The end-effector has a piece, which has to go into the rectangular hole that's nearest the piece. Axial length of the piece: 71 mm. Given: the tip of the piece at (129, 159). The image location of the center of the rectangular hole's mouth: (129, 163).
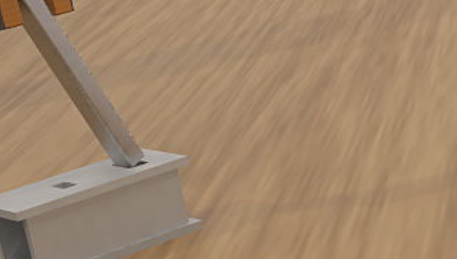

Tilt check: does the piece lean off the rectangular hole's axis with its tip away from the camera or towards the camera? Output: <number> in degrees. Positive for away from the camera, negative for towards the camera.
+12
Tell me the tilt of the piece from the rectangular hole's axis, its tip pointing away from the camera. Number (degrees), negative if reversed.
+12
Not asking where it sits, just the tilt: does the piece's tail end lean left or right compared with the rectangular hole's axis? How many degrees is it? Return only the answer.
left, 18 degrees
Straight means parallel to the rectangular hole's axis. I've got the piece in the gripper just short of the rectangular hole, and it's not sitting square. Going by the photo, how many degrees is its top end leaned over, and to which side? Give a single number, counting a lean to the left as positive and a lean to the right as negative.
18°
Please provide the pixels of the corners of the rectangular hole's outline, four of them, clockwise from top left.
(110, 165), (129, 158), (149, 162), (129, 168)
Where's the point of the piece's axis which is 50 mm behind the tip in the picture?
(47, 35)
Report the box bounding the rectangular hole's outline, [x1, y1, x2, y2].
[110, 158, 149, 168]
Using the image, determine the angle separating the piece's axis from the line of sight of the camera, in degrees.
67 degrees
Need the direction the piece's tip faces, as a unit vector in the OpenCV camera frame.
[0.41, 0.78, 0.47]
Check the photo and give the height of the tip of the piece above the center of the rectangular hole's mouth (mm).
1.4 mm
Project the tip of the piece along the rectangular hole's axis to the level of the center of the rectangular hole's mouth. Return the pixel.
(130, 163)
